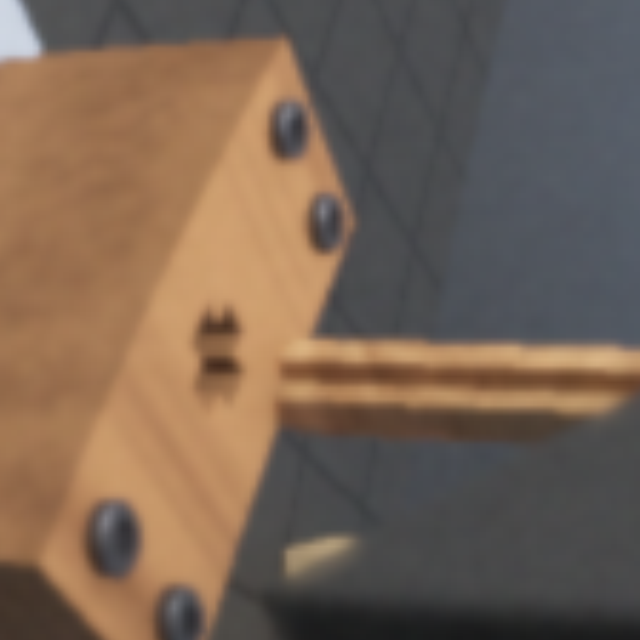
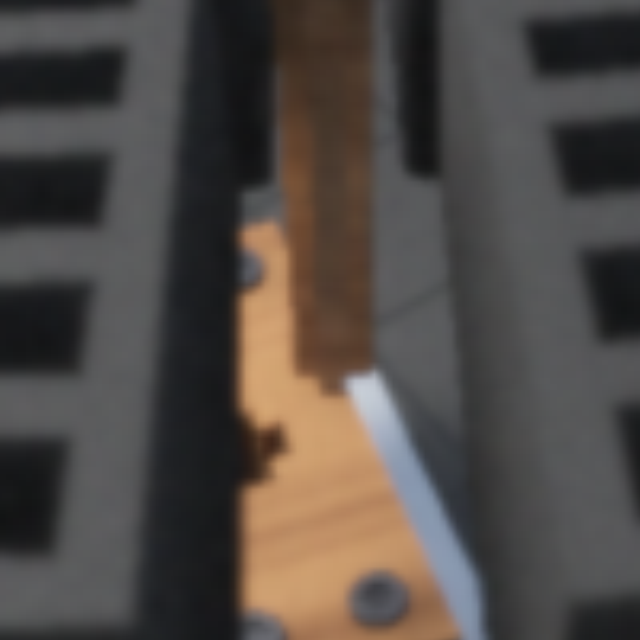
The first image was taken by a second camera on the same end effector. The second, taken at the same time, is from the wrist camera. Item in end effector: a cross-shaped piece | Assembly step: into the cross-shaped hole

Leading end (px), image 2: [333, 368]
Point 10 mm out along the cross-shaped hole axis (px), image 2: [235, 386]
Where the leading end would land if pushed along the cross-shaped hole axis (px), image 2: [333, 369]
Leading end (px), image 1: [289, 386]
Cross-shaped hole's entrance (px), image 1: [220, 359]
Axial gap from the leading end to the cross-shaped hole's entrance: 0.3 mm
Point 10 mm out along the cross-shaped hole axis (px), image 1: [337, 362]
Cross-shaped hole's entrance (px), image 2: [245, 449]
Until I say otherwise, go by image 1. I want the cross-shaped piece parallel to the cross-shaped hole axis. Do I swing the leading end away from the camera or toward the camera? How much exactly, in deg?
Away, 3°
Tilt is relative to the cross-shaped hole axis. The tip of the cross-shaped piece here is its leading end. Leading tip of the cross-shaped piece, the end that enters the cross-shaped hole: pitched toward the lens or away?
Toward the lens
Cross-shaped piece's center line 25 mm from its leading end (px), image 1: [578, 397]
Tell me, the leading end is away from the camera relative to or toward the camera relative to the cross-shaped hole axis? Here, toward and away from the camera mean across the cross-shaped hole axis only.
Away
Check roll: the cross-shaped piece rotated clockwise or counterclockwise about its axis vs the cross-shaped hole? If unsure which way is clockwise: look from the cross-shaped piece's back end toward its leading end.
Clockwise
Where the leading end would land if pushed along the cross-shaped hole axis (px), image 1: [286, 386]
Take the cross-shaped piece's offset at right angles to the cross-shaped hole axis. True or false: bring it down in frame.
False
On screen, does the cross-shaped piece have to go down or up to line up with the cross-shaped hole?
Up
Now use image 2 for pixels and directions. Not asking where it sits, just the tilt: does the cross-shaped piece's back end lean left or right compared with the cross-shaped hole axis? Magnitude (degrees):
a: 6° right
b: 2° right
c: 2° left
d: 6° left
b
